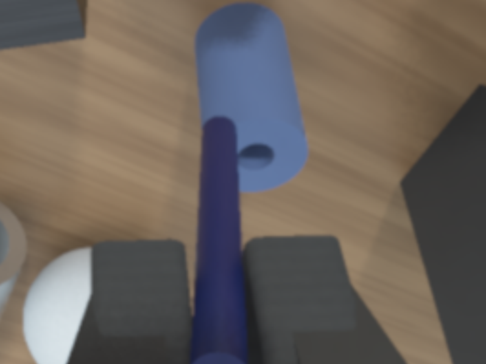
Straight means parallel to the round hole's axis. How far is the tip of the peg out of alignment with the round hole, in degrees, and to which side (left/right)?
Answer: 2 degrees, right

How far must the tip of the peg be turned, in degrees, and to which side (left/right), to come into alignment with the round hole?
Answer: 2 degrees, left

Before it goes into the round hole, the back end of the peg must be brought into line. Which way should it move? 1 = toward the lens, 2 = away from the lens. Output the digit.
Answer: 2

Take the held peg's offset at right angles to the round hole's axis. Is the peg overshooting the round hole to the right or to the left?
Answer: left

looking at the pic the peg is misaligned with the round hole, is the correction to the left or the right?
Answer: to the right

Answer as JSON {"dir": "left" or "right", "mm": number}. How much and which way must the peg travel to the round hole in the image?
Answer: {"dir": "right", "mm": 4}

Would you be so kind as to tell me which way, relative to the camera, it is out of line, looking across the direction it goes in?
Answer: Toward the camera

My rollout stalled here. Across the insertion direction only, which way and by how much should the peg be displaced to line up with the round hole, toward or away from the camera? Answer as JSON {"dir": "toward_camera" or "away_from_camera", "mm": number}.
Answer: {"dir": "away_from_camera", "mm": 10}
